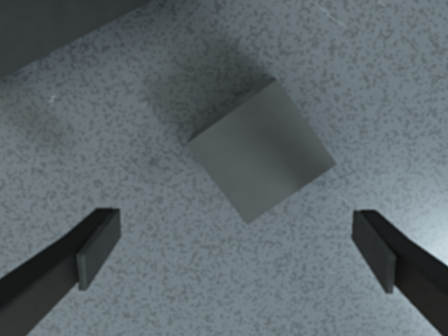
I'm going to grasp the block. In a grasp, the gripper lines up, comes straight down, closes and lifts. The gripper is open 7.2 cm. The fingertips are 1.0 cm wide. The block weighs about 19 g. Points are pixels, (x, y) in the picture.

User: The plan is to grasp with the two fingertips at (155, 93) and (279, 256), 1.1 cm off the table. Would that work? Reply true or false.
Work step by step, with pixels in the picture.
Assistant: Way in: clear.
The fingers overlap it by 0.6 cm from their tips.
Width at the pads: 3.3 cm
Once gripped, the pads press on it head-on.
Weight: about 19 g
Center of mass: (259, 147), 1.6 cm horizontally from the middle of where it's gripped
The pads can hold that.
Answer: true
